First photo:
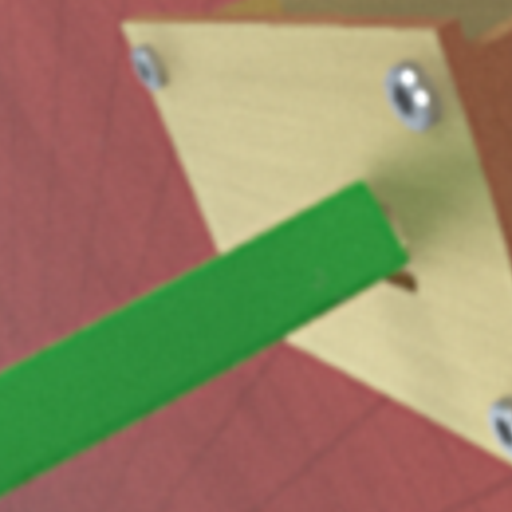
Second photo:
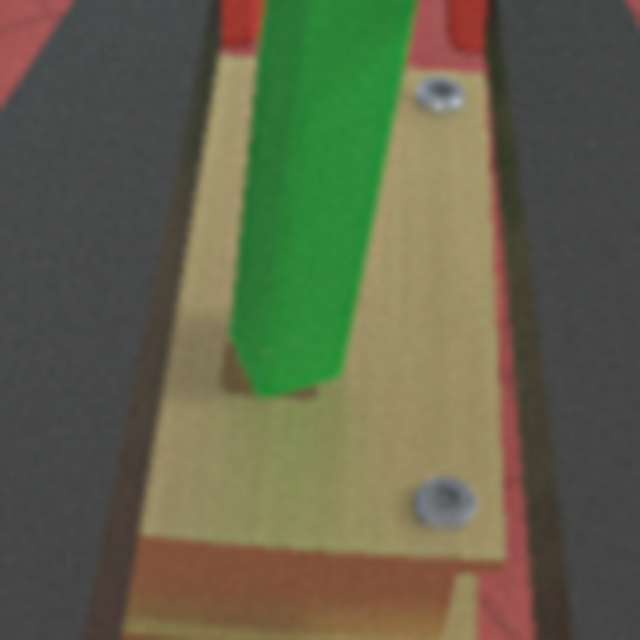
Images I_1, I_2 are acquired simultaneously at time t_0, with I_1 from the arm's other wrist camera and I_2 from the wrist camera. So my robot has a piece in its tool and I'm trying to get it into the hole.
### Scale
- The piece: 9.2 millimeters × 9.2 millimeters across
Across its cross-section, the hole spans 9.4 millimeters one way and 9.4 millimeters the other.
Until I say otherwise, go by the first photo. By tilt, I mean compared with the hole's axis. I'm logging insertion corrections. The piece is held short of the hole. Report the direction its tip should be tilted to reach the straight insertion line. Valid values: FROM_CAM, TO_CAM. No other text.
TO_CAM
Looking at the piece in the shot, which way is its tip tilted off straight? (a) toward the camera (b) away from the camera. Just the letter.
b
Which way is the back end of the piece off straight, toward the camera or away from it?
Toward the camera, by 7°.
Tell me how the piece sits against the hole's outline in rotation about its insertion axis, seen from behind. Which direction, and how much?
Counterclockwise, 26 degrees
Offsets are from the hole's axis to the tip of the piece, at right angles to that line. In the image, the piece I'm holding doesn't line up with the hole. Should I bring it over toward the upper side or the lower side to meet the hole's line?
lower
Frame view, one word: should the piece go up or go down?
down
